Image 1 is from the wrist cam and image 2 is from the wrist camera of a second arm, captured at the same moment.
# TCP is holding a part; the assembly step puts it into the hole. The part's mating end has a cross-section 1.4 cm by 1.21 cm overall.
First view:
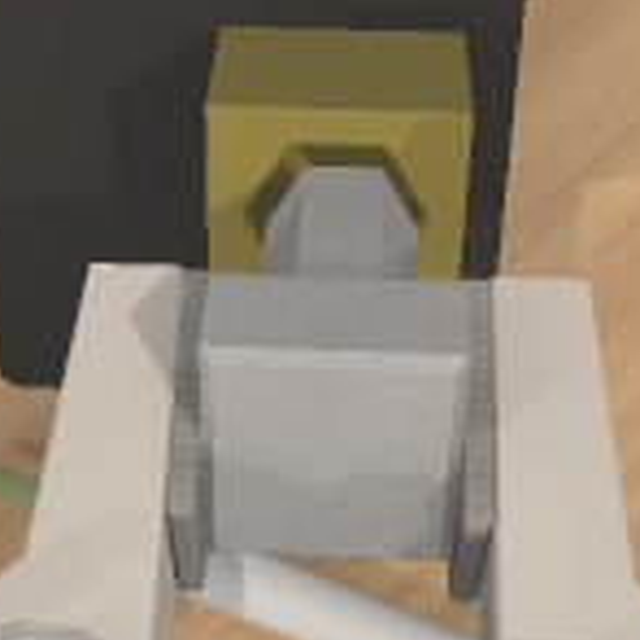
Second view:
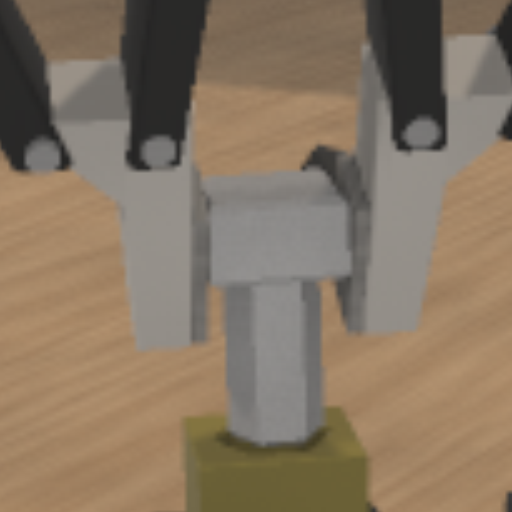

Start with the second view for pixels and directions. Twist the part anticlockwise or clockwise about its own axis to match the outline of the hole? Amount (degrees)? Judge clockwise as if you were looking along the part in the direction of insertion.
0°

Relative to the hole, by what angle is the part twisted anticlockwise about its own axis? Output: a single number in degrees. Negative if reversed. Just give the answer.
0
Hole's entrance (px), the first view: [335, 217]
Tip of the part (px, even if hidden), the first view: [342, 220]
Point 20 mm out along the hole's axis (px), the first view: [330, 337]
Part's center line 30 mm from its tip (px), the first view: [332, 411]
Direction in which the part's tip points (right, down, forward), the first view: [0.06, -0.56, 0.82]
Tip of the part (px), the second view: [276, 433]
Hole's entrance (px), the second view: [272, 434]
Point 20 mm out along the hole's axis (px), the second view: [268, 303]
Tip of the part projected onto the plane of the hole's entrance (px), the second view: [277, 434]
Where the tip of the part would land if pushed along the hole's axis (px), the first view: [342, 219]

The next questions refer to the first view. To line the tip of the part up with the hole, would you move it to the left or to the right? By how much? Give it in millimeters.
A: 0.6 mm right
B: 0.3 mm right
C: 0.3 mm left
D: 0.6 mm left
D
